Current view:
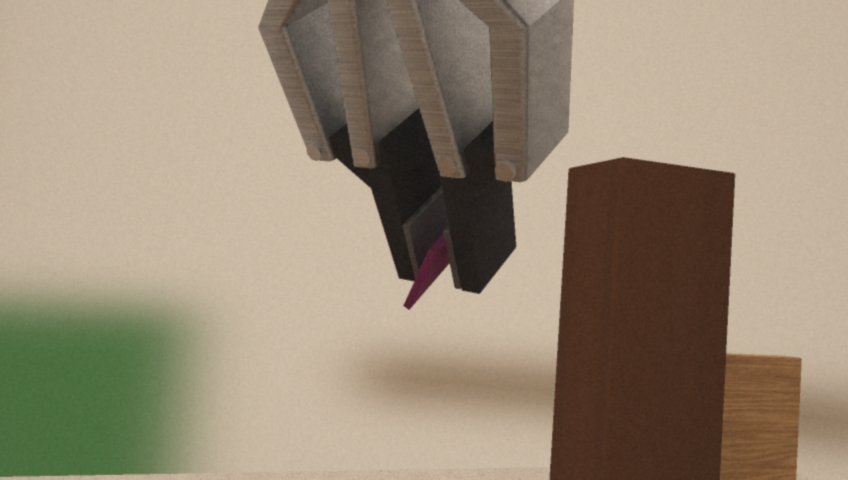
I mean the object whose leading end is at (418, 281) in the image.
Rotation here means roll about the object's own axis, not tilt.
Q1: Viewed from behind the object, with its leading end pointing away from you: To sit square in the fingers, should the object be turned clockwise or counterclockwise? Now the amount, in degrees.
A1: 32 degrees clockwise

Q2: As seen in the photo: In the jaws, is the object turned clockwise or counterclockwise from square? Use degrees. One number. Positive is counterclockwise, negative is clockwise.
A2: -32
